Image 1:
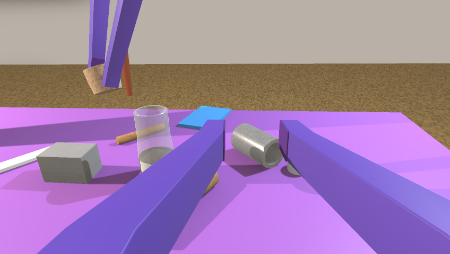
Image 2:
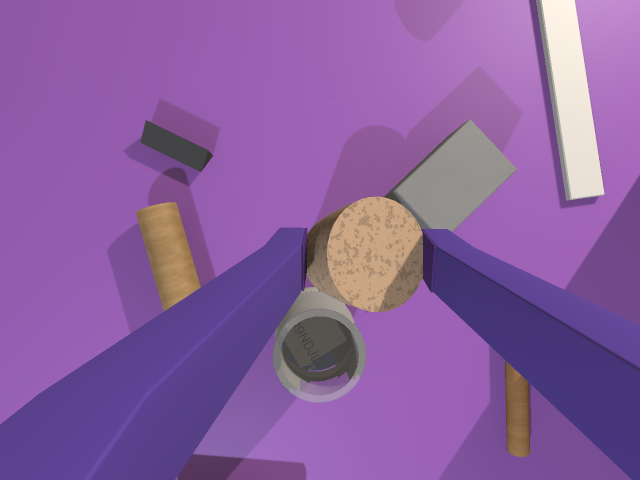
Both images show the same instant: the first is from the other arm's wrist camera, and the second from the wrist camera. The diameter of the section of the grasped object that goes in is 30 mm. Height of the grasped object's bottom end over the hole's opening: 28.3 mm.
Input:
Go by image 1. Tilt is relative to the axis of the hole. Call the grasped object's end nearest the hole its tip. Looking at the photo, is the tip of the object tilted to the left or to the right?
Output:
To the right.
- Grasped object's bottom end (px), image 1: [108, 91]
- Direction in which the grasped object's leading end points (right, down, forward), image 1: [0.28, 0.95, 0.13]
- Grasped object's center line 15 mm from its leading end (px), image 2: [363, 254]
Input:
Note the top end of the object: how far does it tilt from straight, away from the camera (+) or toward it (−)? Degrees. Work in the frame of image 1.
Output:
20°
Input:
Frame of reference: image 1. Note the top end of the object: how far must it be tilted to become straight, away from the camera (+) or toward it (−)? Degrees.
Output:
-20°
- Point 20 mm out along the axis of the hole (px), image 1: [148, 92]
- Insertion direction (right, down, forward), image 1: [0.02, 0.92, 0.40]
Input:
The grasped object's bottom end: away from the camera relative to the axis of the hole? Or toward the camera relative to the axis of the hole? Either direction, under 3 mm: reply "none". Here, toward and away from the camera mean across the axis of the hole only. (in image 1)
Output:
Toward
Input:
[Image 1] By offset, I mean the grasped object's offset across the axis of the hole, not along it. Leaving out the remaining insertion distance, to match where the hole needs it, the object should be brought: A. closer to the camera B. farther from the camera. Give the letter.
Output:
B
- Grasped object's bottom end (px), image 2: [340, 255]
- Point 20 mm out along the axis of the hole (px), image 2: [322, 369]
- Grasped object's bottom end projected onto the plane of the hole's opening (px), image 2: [333, 255]
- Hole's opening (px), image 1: [150, 110]
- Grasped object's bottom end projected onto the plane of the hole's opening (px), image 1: [113, 118]
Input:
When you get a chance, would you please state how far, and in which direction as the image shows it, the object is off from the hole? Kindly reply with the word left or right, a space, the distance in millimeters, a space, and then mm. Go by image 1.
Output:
left 38.0 mm
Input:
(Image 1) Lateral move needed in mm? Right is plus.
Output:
38.0 mm
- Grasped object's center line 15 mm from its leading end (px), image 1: [103, 76]
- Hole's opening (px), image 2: [319, 355]
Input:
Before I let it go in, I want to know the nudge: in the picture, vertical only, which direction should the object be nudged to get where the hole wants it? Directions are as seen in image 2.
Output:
Down
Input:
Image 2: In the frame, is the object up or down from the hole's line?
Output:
It's up from the line in the frame.
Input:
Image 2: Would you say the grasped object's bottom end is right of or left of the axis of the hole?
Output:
Right
